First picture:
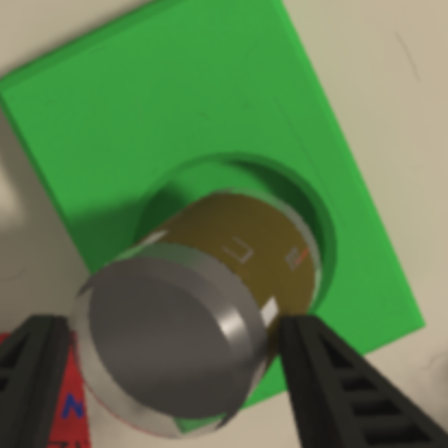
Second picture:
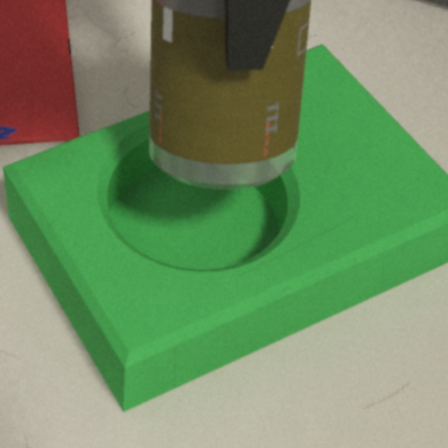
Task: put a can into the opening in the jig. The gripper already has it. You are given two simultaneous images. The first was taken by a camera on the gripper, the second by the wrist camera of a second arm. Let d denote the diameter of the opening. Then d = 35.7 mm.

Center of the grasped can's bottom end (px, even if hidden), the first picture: [246, 260]
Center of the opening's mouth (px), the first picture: [230, 257]
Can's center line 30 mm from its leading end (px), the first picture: [179, 329]
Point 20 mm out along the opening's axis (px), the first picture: [237, 299]
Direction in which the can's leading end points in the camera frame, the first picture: [0.39, -0.20, 0.90]
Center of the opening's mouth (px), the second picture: [197, 189]
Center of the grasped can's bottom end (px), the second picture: [221, 161]
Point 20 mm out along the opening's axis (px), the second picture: [206, 118]
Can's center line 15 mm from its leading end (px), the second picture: [225, 85]
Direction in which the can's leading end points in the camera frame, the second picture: [0.03, 0.86, 0.52]
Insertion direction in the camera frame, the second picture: [0.03, 0.59, 0.81]
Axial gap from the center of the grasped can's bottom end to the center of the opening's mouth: 10.7 mm
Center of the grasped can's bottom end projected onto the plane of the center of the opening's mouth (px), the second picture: [216, 197]
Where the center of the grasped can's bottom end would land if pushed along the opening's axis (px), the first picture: [242, 239]
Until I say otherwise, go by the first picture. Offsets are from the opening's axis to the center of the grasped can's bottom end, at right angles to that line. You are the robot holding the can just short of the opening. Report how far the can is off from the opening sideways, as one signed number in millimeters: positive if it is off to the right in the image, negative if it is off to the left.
+2.8 mm
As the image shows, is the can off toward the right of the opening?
Yes
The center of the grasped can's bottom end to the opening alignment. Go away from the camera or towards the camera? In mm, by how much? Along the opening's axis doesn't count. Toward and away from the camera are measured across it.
Away, 2.9 mm
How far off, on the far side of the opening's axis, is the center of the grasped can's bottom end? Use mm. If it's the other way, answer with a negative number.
-2.9
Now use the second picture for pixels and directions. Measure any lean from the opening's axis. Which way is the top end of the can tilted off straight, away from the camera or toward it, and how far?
Away from the camera, 22 degrees
